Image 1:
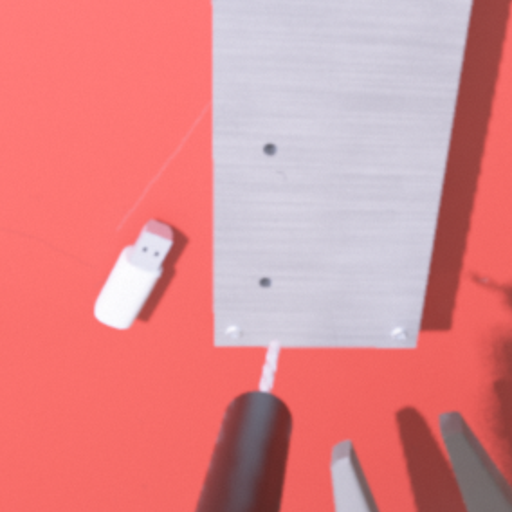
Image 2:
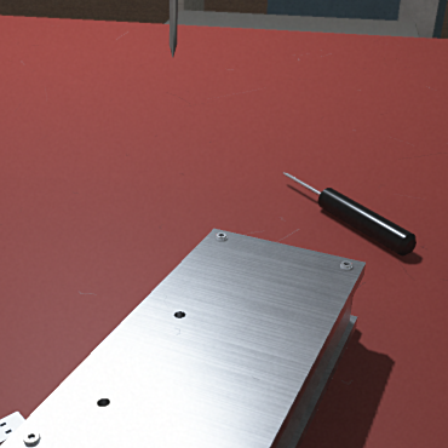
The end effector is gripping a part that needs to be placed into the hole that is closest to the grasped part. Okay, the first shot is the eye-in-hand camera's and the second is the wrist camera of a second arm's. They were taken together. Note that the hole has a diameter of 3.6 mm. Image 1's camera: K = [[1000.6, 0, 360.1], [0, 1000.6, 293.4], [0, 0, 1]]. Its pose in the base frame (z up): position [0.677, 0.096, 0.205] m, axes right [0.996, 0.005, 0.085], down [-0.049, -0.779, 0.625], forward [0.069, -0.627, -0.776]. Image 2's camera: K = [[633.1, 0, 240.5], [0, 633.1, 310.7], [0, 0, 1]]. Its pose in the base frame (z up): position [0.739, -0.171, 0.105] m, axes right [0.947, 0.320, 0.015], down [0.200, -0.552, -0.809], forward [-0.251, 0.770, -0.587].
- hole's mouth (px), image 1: [270, 149]
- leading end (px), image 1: [276, 339]
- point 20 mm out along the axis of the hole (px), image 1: [271, 194]
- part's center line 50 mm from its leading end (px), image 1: [247, 469]
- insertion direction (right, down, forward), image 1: [-0.08, -0.63, 0.78]
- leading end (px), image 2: [172, 57]
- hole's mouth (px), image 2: [179, 314]
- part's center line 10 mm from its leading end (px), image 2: [173, 11]
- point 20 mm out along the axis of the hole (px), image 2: [176, 258]
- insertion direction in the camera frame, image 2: [-0.02, 0.81, 0.59]
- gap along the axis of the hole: 73.9 mm
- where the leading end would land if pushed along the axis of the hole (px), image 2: [184, 309]
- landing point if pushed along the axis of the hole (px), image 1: [270, 138]

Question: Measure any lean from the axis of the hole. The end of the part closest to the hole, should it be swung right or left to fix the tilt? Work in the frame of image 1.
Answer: It should be swung left.

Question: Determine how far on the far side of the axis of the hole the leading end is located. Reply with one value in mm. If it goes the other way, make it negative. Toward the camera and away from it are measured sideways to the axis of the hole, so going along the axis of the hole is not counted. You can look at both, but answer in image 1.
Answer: -3.1

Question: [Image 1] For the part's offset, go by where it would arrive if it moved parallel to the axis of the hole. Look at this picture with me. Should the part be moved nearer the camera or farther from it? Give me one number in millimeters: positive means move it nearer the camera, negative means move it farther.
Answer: -3.1 mm

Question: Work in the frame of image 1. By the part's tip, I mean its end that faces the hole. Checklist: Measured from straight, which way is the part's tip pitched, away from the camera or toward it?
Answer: The tip is pitched 20° away from the camera.

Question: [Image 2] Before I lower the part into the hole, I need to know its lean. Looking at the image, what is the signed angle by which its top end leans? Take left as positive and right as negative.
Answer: -4°

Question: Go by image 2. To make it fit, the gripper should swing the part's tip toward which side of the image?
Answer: Right
